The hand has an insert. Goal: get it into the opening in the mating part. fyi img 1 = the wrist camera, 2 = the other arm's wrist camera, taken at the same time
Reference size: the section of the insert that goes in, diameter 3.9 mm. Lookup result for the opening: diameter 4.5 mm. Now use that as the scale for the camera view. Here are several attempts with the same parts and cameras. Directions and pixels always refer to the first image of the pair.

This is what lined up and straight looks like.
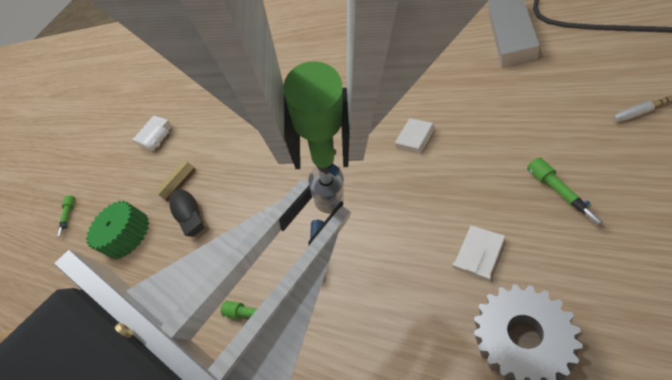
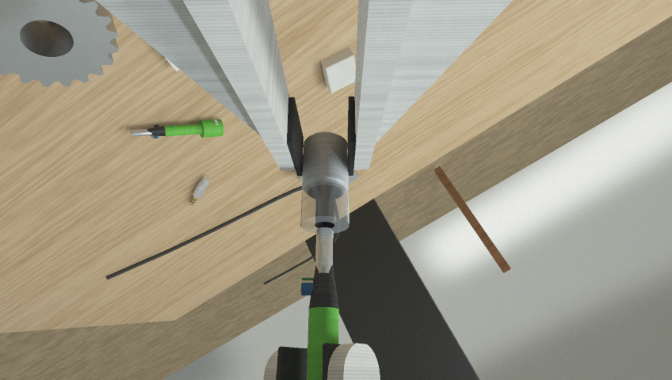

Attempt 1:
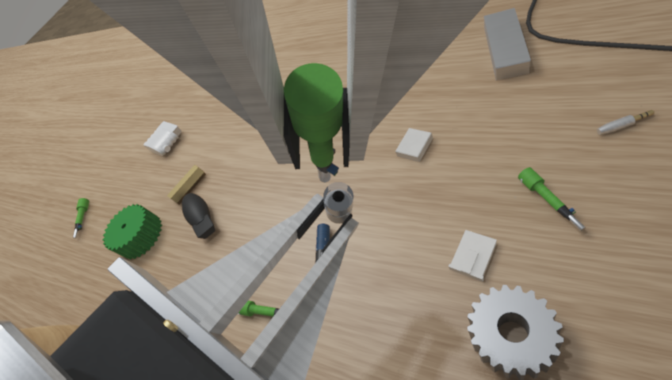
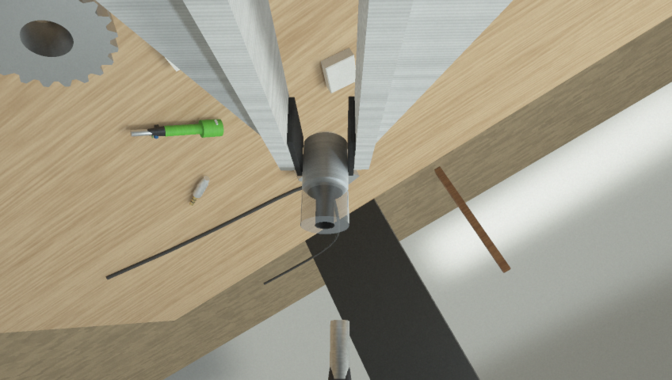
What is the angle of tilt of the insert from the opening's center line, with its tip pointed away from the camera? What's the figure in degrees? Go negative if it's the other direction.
1

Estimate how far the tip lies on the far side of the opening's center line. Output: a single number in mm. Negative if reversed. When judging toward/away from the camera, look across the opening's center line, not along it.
0.5

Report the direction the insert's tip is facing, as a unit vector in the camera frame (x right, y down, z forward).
[0.01, 0.28, 0.96]

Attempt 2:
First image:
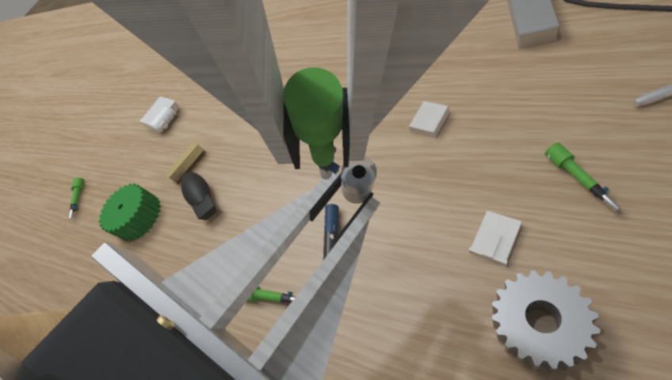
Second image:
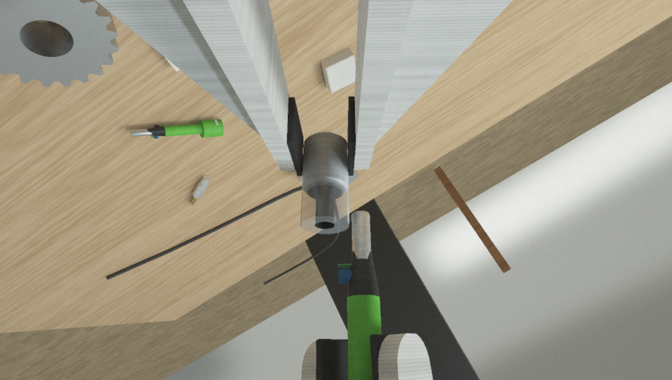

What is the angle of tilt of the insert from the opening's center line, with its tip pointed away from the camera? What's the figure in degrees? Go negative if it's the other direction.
0

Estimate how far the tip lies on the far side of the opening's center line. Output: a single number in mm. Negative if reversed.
-0.6

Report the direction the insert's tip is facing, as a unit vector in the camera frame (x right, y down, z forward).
[0.02, 0.25, 0.97]
